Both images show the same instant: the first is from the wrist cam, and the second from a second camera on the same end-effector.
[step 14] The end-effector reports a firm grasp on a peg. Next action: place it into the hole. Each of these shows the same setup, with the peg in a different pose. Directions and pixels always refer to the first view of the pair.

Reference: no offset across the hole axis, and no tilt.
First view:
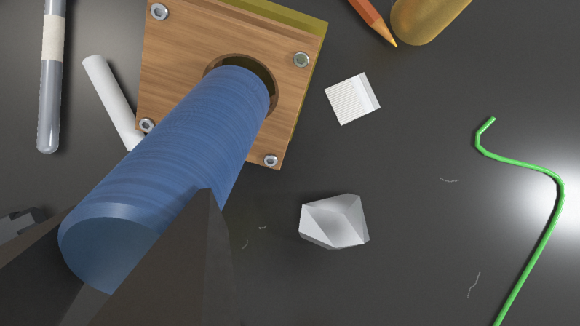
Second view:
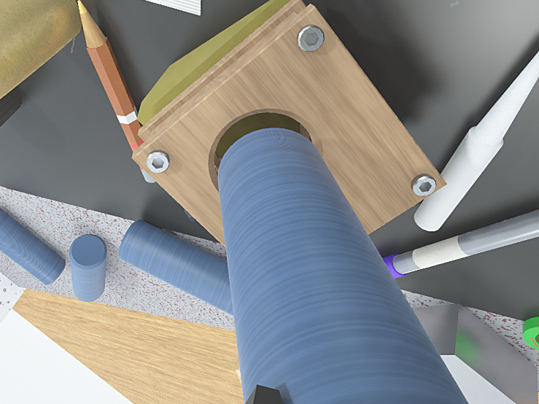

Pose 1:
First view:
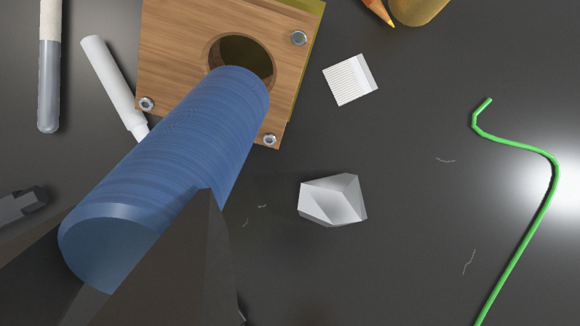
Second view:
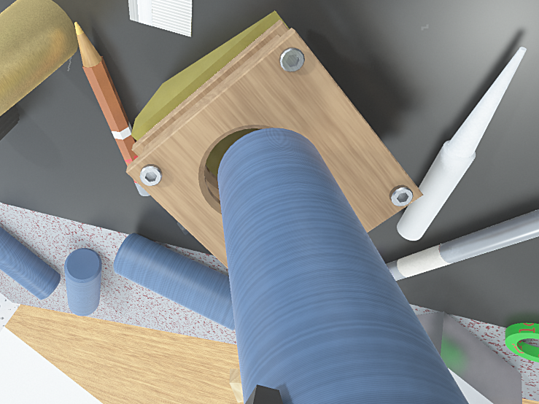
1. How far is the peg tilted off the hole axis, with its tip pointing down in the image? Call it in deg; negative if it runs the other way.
2.0

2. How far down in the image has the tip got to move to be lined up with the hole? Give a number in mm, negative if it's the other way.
-7.3

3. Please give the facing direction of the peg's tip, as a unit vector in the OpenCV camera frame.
[-0.01, -0.47, 0.88]

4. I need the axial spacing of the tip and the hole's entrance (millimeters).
12.0 mm

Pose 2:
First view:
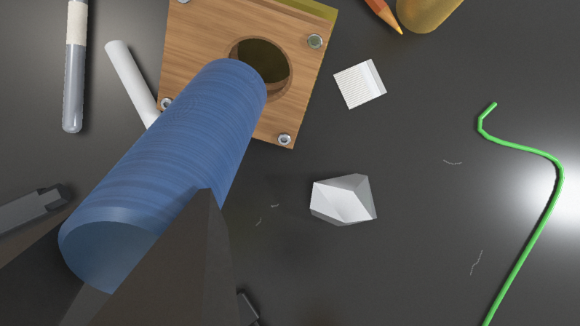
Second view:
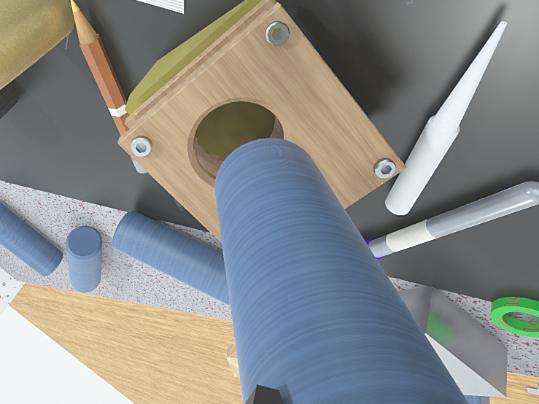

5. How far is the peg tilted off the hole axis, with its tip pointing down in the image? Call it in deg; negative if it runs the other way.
-2.5

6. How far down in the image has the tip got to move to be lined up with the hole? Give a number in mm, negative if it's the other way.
-0.9

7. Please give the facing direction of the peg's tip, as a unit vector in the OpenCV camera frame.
[-0.02, -0.51, 0.86]

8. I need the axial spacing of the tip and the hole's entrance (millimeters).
19.4 mm

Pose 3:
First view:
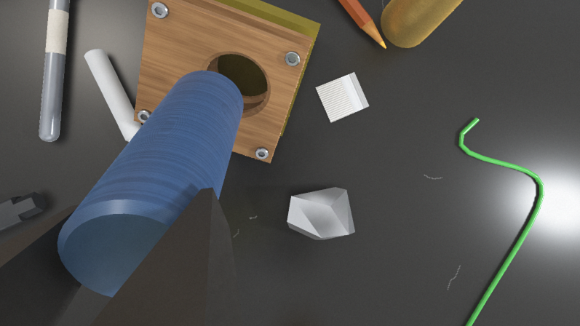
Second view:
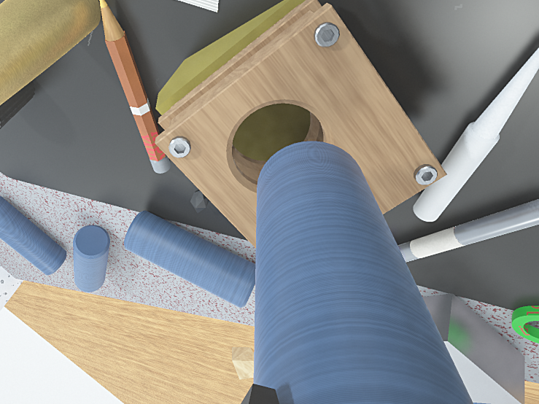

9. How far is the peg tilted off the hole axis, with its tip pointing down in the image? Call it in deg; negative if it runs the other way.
1.6

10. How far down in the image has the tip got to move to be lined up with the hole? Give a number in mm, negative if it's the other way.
0.1

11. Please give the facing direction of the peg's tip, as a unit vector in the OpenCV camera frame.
[-0.16, -0.44, 0.88]

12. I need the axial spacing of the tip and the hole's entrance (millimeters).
17.1 mm
